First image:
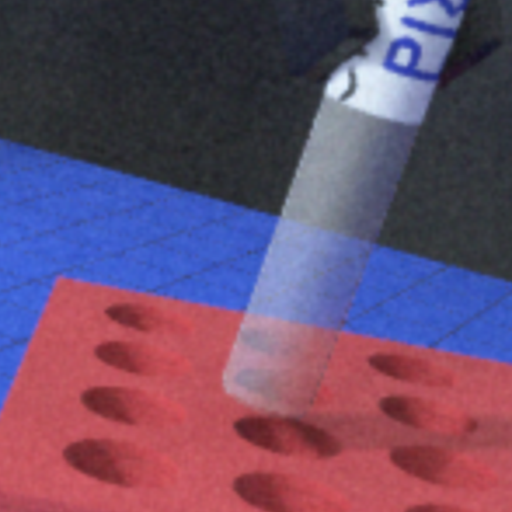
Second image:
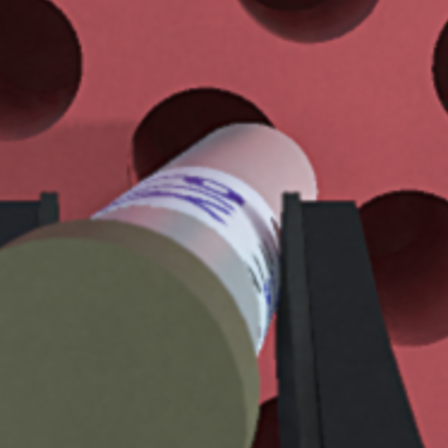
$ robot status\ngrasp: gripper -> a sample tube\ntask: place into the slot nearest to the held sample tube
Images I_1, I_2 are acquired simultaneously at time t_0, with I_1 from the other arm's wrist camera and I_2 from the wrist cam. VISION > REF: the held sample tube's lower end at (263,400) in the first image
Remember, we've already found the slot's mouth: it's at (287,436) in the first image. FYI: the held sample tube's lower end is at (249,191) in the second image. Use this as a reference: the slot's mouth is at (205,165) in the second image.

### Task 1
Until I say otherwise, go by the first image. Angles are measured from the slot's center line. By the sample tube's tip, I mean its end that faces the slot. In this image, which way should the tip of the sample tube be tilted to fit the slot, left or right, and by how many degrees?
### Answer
Right, 8 degrees

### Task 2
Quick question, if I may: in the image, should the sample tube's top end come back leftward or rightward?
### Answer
It should come back 8° leftward.

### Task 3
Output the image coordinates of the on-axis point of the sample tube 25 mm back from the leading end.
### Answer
(326,231)

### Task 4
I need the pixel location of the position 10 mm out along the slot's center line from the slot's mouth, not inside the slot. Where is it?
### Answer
(303,368)

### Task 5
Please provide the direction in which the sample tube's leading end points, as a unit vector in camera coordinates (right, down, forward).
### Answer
[-0.29, 0.90, 0.32]

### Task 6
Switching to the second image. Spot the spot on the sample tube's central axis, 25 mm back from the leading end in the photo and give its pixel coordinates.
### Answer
(220,227)

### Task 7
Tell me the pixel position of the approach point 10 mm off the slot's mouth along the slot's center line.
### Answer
(205,185)

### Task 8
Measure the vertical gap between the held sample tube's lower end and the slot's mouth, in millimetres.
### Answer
4.6

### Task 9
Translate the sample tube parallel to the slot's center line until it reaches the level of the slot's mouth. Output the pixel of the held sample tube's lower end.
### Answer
(248,181)

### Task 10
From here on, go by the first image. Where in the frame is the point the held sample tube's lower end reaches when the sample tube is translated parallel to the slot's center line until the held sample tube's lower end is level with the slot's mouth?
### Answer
(257,431)
